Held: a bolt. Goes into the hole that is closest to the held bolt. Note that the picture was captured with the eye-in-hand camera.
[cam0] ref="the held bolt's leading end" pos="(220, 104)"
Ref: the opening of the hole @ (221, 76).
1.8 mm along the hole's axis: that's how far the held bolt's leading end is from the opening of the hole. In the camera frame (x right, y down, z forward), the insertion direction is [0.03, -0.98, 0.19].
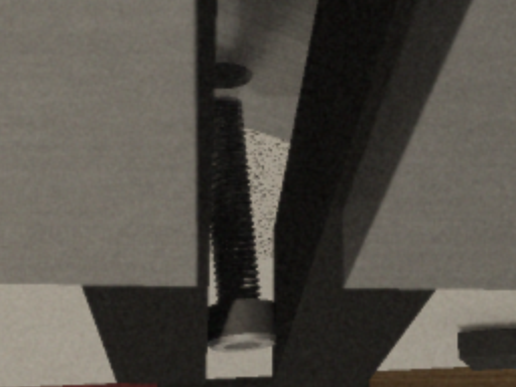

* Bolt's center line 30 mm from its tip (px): (240, 322)
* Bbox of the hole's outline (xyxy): [196, 65, 247, 86]
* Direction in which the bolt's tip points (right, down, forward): [-0.07, -0.98, 0.20]
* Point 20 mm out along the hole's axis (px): (219, 224)
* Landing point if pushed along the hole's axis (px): (220, 91)

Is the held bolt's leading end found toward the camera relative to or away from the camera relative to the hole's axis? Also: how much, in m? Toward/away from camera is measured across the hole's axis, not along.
Away, 0.0050 m

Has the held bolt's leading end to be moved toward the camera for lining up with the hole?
Yes

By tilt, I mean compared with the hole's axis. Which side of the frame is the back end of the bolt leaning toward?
Right

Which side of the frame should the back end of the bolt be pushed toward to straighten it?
Left
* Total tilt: 6°
